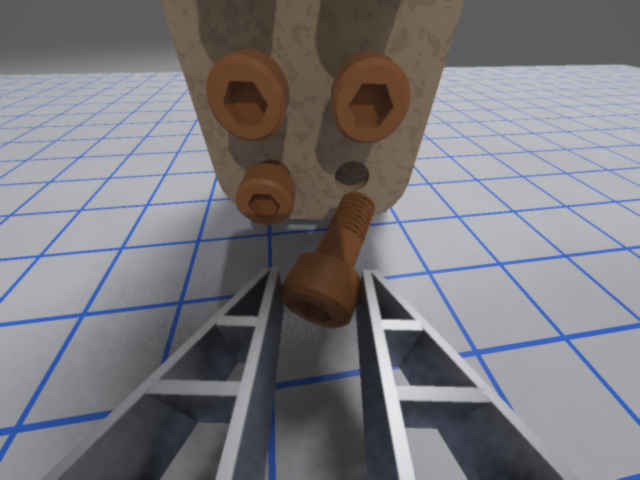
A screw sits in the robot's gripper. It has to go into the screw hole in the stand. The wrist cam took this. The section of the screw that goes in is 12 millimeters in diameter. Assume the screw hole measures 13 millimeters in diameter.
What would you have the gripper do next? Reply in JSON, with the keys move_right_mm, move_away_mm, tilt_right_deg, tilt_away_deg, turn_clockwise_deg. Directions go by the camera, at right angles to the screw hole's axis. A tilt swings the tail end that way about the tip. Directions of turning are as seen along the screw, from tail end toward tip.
{"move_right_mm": -0.7, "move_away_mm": -0.7, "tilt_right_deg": 22, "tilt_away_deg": -2, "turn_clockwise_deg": 0}
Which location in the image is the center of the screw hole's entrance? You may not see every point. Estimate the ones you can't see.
[351, 177]
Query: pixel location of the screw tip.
[358, 205]
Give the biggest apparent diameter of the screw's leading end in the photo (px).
35
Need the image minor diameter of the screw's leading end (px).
26
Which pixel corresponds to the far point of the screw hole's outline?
[354, 191]
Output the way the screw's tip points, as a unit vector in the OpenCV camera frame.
[0.37, -0.73, 0.58]
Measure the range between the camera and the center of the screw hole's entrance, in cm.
9.6 cm
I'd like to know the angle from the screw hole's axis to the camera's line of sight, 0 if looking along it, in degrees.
31
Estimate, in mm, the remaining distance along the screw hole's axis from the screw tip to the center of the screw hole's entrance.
16.8 mm
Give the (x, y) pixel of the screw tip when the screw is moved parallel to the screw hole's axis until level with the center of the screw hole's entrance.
[354, 178]
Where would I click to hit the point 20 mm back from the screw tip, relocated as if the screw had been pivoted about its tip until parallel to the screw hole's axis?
[364, 249]
